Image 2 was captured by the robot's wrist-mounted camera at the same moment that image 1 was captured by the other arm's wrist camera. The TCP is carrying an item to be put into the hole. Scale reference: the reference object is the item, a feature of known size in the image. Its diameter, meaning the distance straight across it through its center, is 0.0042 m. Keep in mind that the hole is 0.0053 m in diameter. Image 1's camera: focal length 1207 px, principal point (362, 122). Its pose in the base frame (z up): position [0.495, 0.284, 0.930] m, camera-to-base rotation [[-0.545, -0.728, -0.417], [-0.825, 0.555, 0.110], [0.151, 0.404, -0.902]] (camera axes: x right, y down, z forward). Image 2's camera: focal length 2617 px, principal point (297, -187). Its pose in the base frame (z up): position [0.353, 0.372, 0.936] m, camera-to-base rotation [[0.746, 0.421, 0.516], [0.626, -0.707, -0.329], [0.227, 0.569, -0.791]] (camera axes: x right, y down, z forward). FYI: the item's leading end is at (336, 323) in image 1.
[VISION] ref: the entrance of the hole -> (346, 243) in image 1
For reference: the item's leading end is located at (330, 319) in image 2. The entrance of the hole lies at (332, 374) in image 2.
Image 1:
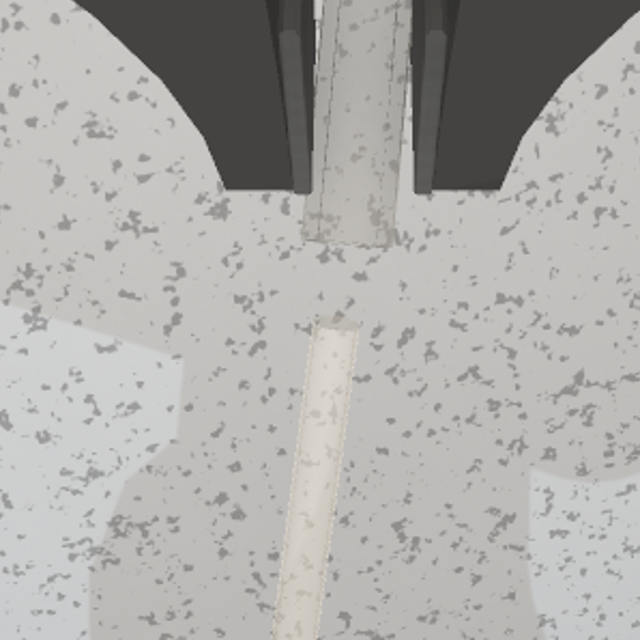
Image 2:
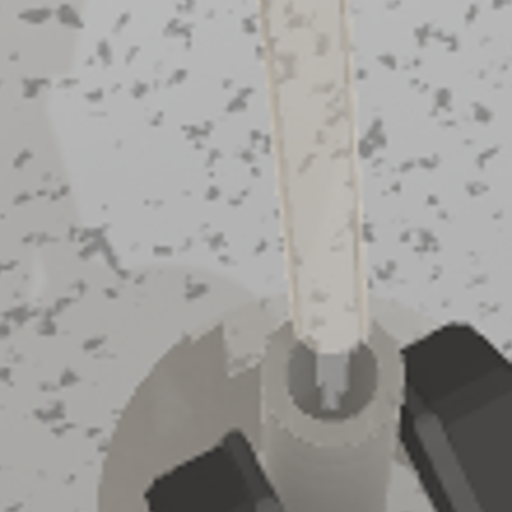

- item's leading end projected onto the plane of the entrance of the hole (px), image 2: (328, 355)
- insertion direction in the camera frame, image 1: [0.09, -0.99, 0.06]
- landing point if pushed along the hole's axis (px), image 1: (343, 242)
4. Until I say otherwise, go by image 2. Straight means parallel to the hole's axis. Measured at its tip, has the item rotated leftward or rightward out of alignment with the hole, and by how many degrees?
Rightward, 4°
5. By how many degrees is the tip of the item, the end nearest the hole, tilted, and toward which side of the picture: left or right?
4° to the right
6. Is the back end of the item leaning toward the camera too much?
No
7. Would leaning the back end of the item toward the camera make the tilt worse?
No
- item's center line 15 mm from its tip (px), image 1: (315, 482)
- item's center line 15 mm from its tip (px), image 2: (318, 174)
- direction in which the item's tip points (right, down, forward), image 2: [0.05, 0.63, 0.78]
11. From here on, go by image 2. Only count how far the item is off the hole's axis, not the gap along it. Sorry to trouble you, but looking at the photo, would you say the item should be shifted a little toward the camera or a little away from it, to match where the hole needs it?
toward
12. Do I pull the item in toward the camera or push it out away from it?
Pull it in toward the camera, 1.1 mm.
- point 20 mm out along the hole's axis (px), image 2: (339, 266)
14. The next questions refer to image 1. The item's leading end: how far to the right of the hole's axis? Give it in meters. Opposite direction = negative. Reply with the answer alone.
-0.0003
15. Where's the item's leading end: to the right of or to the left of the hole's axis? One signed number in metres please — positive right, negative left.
-0.0003
